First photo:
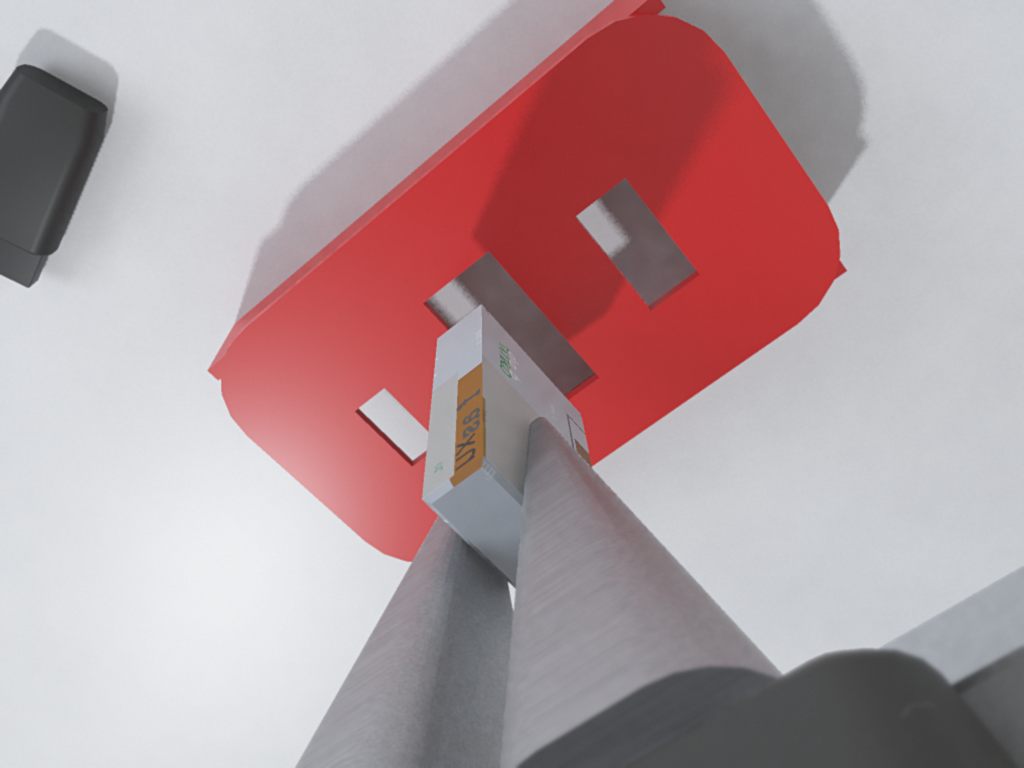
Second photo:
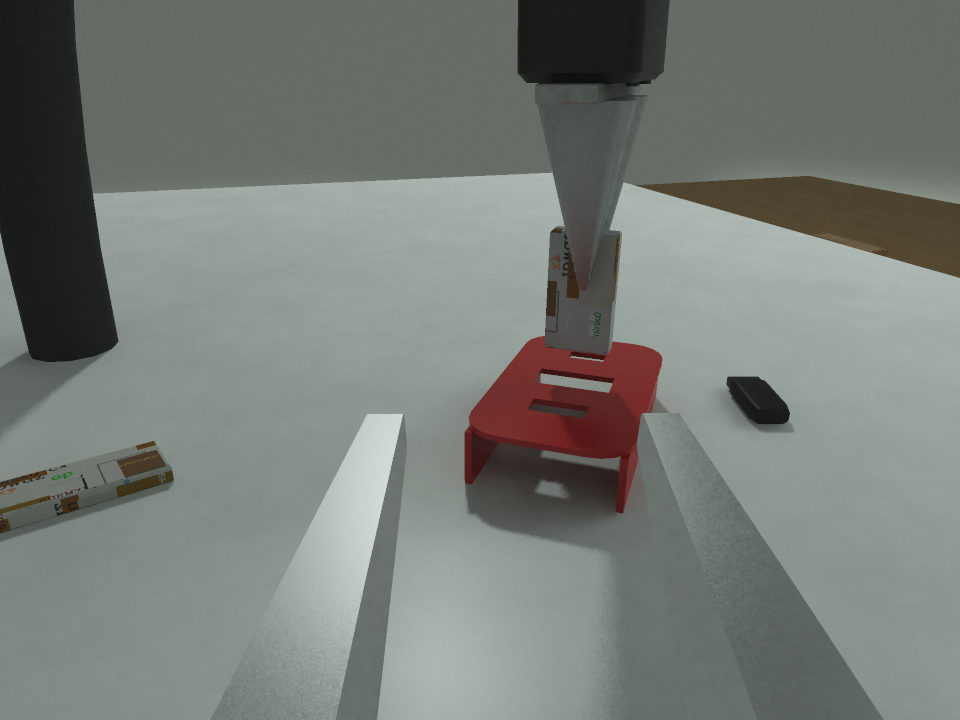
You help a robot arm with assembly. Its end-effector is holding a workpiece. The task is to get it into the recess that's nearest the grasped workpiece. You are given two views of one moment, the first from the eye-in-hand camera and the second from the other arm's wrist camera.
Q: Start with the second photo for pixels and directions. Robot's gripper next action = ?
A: It's lined up and straight, so push it straight in.
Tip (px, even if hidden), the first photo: [510, 375]
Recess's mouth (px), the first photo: [513, 341]
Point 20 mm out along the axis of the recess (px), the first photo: [517, 388]
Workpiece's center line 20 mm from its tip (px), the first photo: [514, 429]
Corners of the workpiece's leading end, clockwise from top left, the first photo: [444, 337], [481, 308], [574, 411], [538, 437]
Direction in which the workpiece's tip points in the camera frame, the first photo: [-0.03, -0.44, 0.89]
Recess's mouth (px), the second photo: [573, 380]
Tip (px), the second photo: [578, 347]
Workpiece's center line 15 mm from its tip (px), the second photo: [580, 316]
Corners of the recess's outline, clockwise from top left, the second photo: [541, 368], [614, 378], [608, 392], [532, 381]
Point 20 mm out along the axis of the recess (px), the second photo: [576, 339]
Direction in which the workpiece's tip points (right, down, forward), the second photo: [-0.01, 0.91, 0.40]
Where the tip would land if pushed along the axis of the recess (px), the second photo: [576, 379]
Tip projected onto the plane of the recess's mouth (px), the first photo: [508, 339]
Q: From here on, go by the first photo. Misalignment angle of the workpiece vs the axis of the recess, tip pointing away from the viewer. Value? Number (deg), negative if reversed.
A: 1
